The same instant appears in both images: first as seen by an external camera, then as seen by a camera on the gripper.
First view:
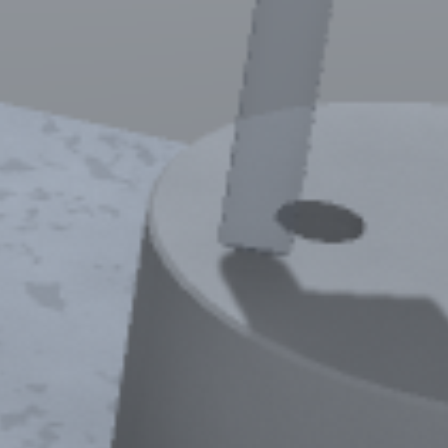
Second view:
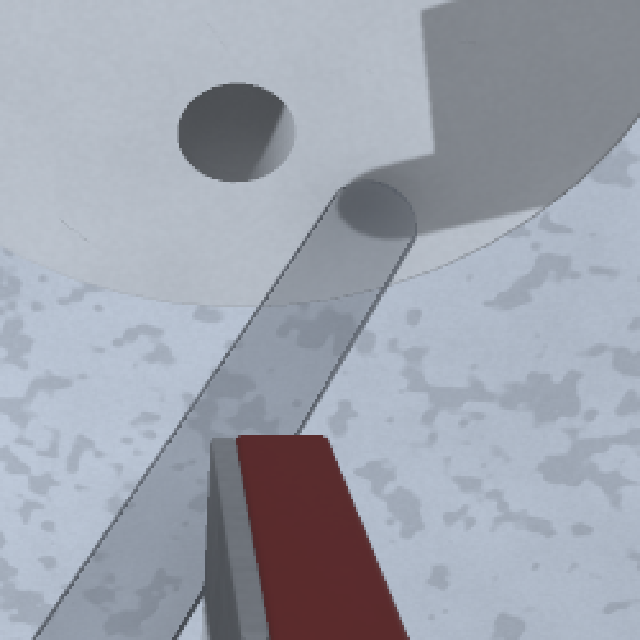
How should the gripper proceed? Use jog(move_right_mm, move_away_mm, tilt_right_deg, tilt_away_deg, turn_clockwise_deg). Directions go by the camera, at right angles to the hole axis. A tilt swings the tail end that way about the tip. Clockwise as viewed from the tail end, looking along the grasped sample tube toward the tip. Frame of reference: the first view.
jog(7.4, 14.3, 1, -24, 0)
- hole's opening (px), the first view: (320, 221)
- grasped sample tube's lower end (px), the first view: (254, 249)
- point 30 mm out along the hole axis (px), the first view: (362, 0)
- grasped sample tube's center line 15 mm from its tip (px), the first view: (273, 127)
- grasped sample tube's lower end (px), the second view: (375, 216)
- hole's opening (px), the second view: (236, 133)
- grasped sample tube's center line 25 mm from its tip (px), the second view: (282, 362)
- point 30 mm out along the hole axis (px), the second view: (243, 327)
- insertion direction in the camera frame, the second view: [0.07, -0.56, 0.82]
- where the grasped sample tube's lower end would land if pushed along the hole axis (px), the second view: (374, 205)
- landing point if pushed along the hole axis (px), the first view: (252, 262)

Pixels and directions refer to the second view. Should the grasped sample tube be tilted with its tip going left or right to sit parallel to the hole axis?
left

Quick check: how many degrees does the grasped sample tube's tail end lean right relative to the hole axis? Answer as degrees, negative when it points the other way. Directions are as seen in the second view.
-23
